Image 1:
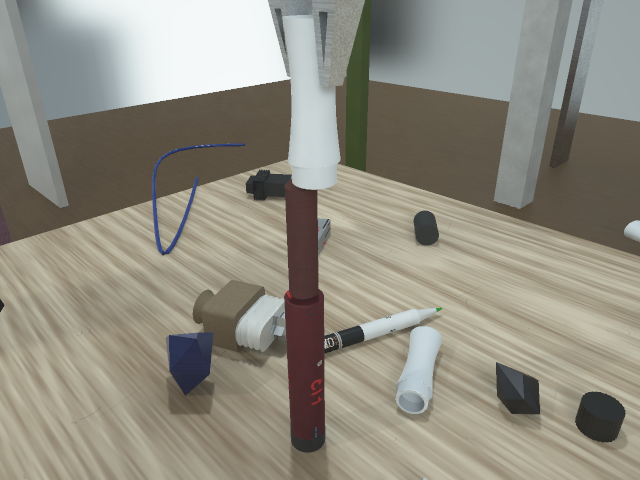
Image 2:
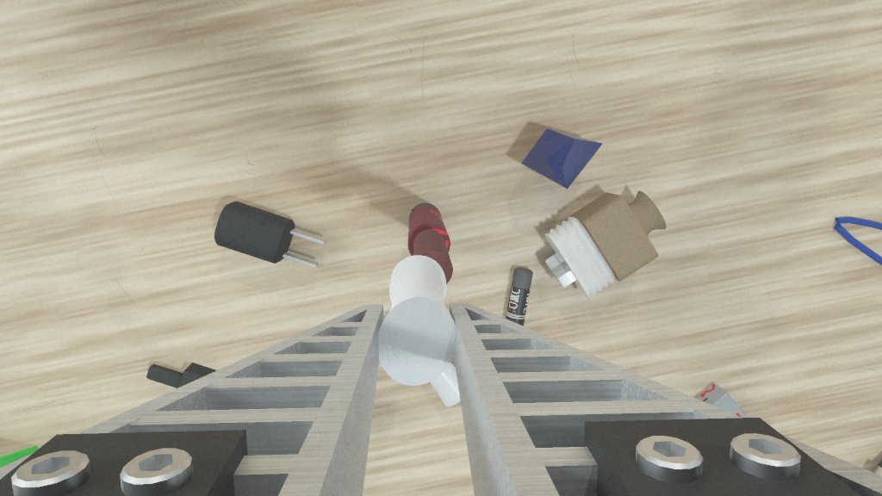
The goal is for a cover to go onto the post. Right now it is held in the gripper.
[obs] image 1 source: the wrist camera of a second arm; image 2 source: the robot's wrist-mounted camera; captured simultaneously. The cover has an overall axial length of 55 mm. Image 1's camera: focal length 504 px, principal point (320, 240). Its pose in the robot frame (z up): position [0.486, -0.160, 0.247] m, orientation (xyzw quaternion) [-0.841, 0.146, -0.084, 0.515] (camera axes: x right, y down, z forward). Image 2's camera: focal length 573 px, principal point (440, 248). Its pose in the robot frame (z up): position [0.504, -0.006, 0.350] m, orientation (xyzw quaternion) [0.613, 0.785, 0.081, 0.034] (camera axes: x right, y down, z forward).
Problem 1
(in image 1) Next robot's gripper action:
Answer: Move the cover 5.0 mm to the left and 2.2 mm away from the viewer. Then guide it straight on.
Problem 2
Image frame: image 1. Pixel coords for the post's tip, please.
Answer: (300, 180)
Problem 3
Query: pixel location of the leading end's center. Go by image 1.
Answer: (314, 181)
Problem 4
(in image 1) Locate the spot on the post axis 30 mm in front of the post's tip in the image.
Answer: (298, 97)
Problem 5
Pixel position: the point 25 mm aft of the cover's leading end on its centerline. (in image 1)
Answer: (313, 112)
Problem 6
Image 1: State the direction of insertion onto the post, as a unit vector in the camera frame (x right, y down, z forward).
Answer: [0.01, 0.89, 0.46]
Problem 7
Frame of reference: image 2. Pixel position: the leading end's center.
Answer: (418, 281)
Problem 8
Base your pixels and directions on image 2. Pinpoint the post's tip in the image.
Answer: (433, 271)
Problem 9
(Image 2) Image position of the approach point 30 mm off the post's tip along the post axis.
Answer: (437, 296)
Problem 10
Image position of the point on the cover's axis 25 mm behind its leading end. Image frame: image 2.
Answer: (417, 303)
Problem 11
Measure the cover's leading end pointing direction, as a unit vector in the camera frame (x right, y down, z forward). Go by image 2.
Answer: [-0.03, -0.17, 0.99]
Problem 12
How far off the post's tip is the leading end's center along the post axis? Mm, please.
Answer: 0.2 mm
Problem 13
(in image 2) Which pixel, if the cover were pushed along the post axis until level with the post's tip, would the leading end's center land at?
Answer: (418, 281)
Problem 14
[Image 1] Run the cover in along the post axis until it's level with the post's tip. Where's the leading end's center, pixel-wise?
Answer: (314, 182)
